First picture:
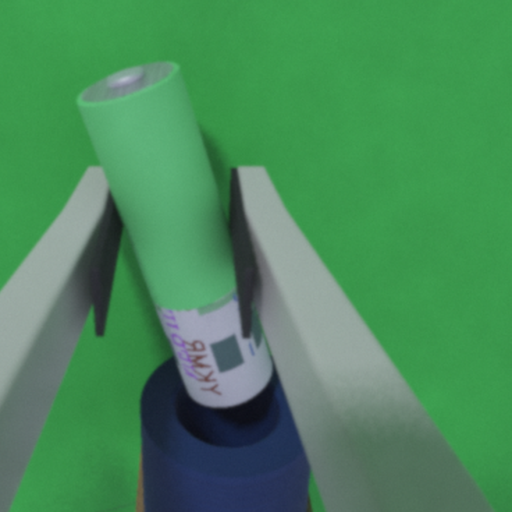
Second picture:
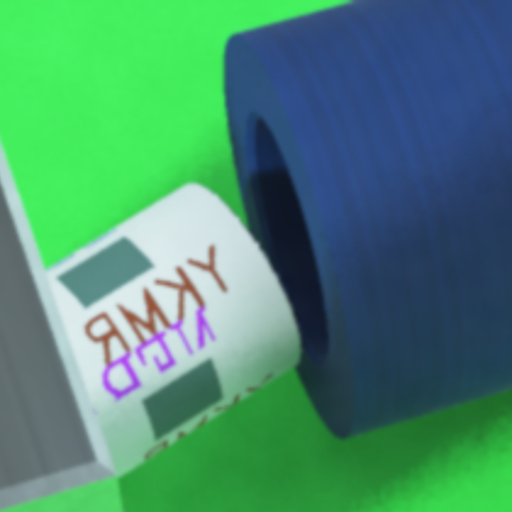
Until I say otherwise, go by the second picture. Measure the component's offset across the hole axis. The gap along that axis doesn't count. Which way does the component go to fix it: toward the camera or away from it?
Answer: Toward the camera, 3.7 mm.

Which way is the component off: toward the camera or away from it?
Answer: Away from the camera, 3.7 mm.

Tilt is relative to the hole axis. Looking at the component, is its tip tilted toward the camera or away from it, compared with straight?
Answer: away

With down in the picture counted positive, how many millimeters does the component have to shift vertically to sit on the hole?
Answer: -1.7 mm

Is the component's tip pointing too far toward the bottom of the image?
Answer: No

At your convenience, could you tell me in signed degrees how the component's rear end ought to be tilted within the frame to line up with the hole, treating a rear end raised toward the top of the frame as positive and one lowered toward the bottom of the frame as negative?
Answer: +14.7°
